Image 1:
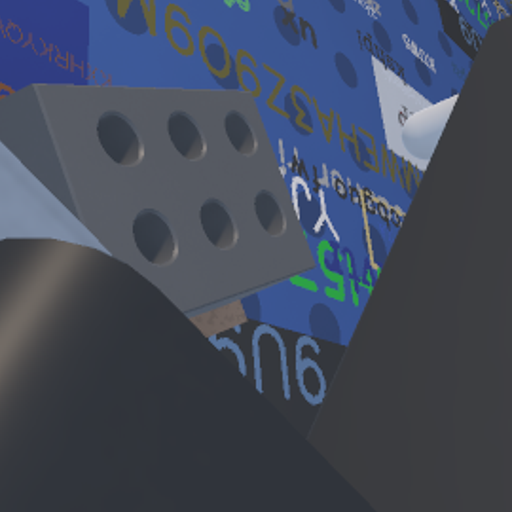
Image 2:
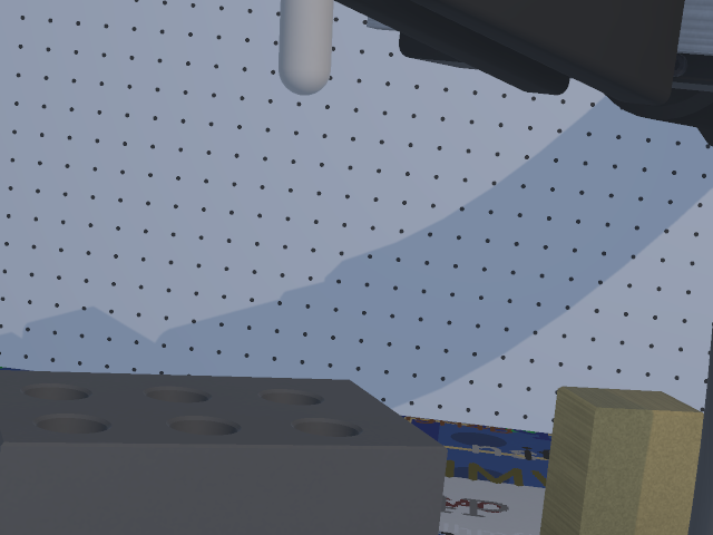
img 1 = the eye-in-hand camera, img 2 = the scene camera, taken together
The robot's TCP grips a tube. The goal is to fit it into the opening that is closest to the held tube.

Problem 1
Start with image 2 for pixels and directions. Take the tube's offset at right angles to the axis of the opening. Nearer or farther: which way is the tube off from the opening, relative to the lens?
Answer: Farther
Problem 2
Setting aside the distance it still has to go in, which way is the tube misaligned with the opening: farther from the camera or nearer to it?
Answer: Farther
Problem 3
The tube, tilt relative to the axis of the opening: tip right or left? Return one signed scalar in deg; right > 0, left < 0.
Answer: +3
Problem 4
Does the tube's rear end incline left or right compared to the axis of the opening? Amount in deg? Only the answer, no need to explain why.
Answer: 3° left
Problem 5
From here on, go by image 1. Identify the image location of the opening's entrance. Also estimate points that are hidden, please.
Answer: (156, 237)
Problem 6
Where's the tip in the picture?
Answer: (405, 144)
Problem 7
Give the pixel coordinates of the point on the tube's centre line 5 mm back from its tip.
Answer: (430, 133)
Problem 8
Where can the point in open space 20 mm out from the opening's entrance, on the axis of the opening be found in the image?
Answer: (248, 196)
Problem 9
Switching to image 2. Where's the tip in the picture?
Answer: (303, 95)
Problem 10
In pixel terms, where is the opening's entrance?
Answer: (291, 396)
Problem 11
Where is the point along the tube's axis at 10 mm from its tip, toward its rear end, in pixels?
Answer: (305, 32)
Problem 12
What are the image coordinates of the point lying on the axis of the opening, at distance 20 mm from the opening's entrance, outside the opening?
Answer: (302, 278)
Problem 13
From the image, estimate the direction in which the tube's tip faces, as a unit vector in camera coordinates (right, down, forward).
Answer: [-0.04, 0.99, 0.15]
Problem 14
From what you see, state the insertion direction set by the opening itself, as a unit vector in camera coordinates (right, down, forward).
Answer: [-0.10, 0.99, 0.12]
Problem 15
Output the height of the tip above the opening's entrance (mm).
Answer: 50
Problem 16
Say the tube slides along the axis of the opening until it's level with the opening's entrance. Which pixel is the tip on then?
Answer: (274, 393)
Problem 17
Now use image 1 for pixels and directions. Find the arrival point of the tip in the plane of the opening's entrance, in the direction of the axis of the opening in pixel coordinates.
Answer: (168, 247)
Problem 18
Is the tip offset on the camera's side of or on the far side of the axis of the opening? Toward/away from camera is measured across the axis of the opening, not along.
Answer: Far side
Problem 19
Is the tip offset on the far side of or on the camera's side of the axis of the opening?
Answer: Far side
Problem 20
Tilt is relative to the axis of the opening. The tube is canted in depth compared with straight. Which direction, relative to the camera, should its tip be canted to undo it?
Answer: Away from the camera
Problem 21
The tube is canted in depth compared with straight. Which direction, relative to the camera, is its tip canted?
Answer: Toward the camera
